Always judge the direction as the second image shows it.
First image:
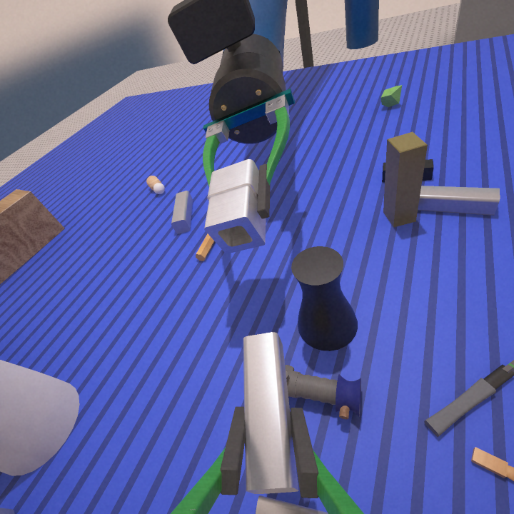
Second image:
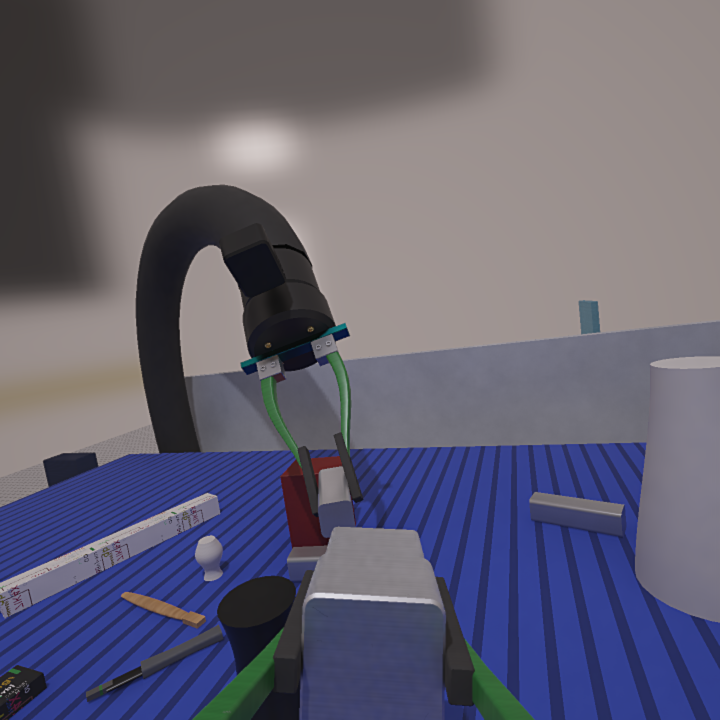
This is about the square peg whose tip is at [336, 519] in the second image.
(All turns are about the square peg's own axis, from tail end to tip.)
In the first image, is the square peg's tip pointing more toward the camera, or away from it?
away
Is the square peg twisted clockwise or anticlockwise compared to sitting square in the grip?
clockwise
